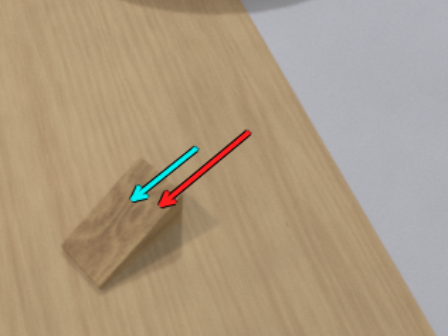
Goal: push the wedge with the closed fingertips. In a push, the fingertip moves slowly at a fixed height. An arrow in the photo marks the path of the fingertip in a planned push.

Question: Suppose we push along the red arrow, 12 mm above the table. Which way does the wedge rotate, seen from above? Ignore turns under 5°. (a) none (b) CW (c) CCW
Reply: b
